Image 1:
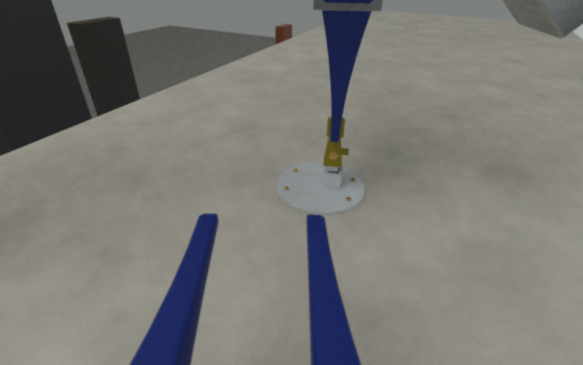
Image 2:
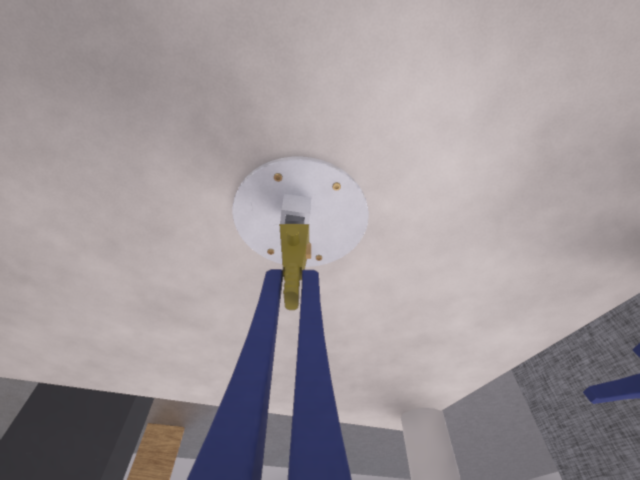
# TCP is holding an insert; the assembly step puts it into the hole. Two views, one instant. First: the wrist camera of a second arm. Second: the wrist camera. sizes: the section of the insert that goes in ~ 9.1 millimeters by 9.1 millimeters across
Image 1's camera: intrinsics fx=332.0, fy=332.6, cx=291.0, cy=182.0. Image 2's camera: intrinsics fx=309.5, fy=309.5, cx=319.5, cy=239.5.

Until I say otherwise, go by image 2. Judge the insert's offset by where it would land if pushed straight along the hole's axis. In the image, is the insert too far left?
No
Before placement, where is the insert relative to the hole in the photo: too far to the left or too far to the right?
It's too far to the right.
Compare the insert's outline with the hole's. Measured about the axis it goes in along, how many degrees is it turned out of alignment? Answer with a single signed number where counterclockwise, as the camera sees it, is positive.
+9.5 degrees
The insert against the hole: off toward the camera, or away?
away
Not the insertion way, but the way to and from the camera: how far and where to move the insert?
1.4 mm closer to the camera
